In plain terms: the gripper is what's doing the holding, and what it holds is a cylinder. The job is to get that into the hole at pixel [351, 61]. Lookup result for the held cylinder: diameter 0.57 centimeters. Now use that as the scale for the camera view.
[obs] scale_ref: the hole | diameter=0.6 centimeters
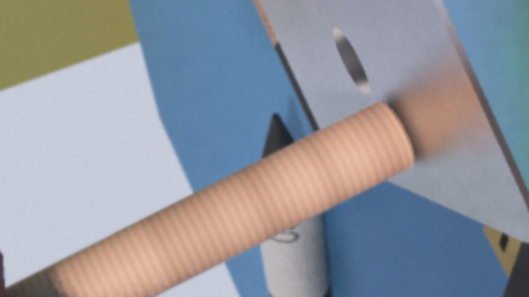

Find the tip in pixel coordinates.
(398, 132)
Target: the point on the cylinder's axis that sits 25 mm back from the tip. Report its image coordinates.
(106, 279)
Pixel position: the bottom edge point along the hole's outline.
(368, 95)
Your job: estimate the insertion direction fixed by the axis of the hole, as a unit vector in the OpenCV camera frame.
[0.89, -0.44, 0.08]
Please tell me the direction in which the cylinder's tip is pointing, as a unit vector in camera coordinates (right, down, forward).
[0.89, -0.44, 0.08]
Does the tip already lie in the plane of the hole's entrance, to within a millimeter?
Yes
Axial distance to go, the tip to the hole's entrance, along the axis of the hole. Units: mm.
0.1 mm
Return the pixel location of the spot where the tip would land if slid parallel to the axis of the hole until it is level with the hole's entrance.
(399, 131)
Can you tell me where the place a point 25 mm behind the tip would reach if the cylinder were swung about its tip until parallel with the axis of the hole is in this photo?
(106, 279)
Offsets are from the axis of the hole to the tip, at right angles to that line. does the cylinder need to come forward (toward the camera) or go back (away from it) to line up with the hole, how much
back, 4.1 mm
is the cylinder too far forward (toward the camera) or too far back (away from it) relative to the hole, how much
too far forward, 4.1 mm
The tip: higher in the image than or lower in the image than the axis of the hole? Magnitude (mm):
Lower, 6.6 mm
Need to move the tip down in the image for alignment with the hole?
No
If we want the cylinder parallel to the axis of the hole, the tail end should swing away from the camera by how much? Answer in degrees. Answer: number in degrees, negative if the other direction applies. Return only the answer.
0
